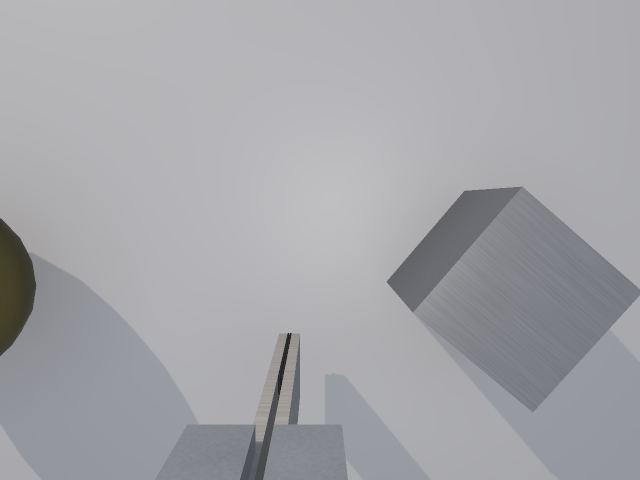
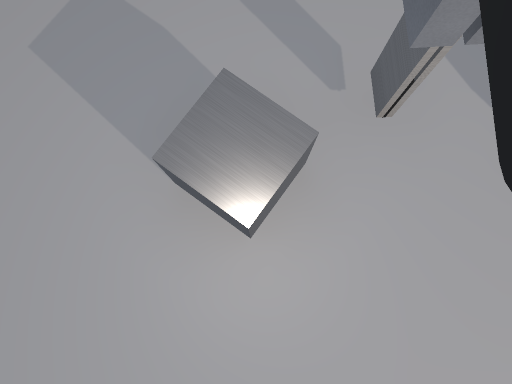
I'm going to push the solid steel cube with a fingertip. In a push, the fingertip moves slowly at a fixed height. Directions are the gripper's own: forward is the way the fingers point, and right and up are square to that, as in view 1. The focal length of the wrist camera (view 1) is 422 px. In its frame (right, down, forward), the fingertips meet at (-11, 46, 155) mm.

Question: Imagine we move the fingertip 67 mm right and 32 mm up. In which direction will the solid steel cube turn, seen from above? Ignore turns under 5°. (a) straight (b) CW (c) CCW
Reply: b
